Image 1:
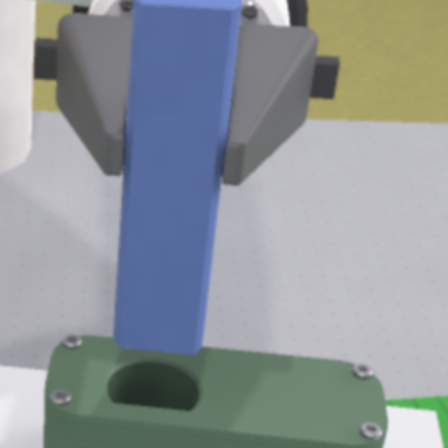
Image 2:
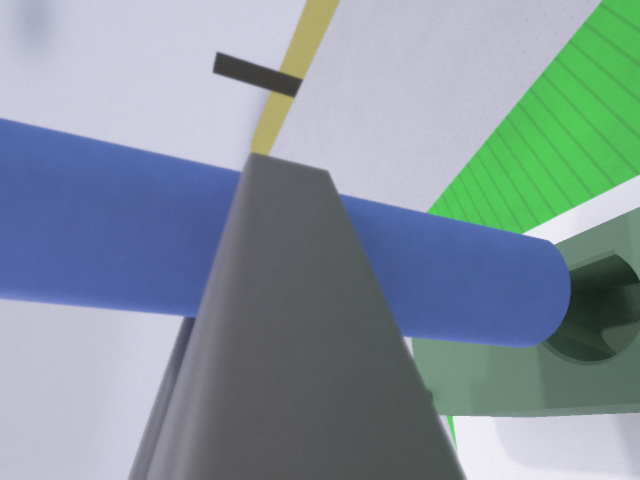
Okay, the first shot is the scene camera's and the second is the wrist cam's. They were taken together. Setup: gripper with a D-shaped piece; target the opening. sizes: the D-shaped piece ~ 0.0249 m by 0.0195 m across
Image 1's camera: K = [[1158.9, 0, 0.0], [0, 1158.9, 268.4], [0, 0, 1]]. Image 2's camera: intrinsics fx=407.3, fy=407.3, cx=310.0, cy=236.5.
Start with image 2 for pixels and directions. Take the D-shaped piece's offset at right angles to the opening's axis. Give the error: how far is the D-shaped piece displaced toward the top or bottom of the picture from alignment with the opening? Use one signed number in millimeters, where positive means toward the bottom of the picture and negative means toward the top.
-1 mm

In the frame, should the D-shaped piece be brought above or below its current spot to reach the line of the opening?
Below

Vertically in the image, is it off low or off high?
High
